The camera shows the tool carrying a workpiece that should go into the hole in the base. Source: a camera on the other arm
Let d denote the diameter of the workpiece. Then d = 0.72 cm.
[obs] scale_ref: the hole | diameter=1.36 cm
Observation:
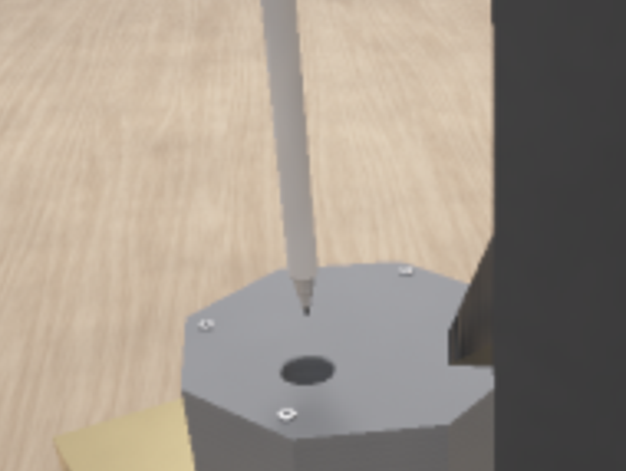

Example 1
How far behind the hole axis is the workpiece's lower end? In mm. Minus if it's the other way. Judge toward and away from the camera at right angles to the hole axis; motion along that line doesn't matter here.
0.4
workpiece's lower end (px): (307, 315)
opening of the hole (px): (307, 369)
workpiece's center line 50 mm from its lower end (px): (288, 113)
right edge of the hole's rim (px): (334, 367)
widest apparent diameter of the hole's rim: 54 px
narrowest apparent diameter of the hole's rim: 28 px
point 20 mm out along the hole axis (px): (301, 299)
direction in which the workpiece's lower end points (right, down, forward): [-0.02, 0.82, 0.58]
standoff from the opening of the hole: 15.3 mm
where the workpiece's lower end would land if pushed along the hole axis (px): (311, 368)
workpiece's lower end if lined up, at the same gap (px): (302, 316)
